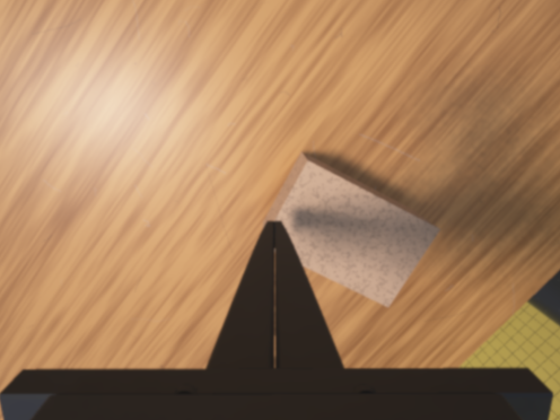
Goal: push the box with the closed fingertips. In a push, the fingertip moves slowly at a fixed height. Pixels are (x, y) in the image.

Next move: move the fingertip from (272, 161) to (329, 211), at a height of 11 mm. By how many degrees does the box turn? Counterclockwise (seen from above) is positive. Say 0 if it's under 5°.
0
